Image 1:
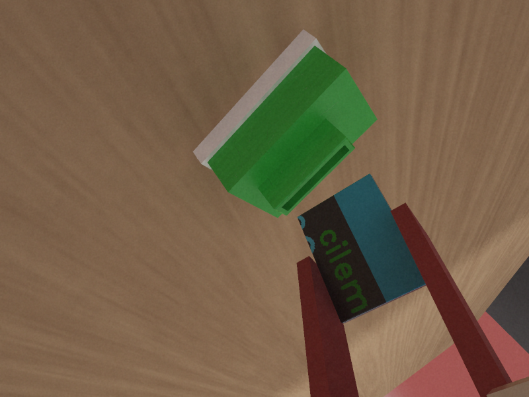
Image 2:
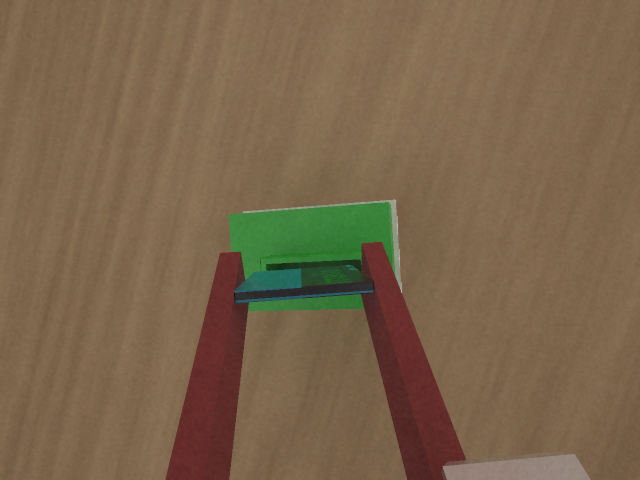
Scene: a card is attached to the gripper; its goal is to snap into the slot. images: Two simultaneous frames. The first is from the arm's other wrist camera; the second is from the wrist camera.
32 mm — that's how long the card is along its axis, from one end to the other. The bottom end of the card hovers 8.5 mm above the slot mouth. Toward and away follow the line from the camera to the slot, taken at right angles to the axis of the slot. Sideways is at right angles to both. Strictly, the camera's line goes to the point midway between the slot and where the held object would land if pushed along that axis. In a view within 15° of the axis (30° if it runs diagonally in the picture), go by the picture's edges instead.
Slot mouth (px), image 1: (315, 179)
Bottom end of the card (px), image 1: (333, 196)
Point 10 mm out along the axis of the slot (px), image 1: (335, 201)
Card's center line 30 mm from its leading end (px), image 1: (381, 295)
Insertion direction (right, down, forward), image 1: [-0.50, -0.65, 0.57]
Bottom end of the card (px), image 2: (303, 272)
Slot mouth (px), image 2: (312, 269)
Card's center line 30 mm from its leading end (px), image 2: (304, 290)
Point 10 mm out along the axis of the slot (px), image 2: (303, 273)
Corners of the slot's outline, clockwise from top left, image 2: (265, 264), (360, 259), (361, 274), (266, 278)
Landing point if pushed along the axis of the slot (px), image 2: (311, 269)
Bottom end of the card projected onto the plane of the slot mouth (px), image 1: (316, 178)
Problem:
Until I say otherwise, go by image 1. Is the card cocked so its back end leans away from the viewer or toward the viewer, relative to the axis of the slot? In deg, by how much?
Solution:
0 deg
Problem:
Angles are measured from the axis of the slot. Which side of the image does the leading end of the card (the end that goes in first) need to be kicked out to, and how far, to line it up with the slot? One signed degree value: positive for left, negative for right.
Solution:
15°
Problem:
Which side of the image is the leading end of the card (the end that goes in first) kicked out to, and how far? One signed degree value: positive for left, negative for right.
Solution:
-15°
